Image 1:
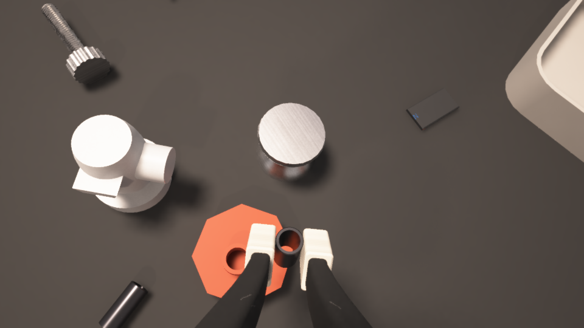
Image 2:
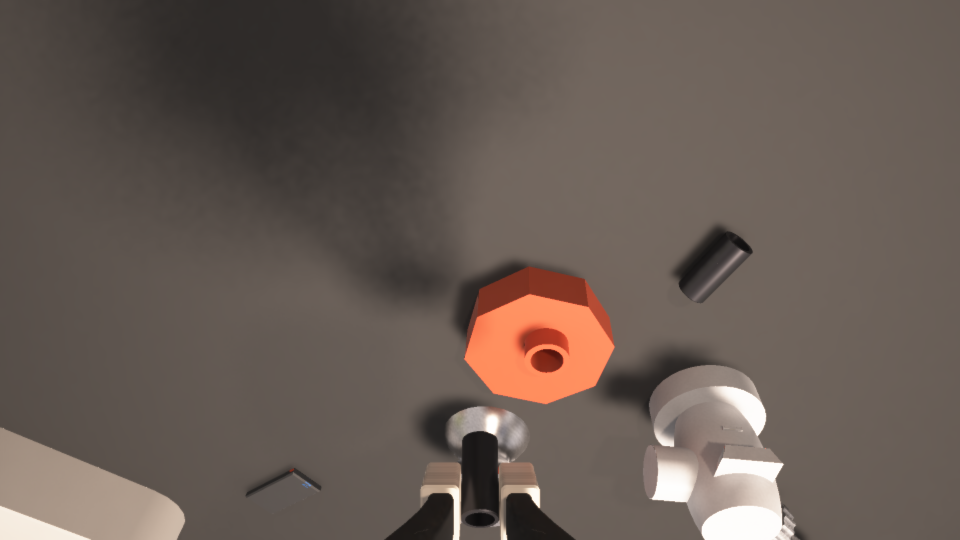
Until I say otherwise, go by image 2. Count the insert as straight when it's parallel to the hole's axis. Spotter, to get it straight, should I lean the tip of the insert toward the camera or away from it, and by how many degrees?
Away from the camera, 7°

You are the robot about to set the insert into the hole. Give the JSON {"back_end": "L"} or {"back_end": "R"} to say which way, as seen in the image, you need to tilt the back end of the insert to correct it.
{"back_end": "L"}

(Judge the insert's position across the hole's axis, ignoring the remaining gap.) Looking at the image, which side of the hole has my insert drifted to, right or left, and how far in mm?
Left, 17.9 mm

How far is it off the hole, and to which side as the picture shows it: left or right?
17.9 mm to the left
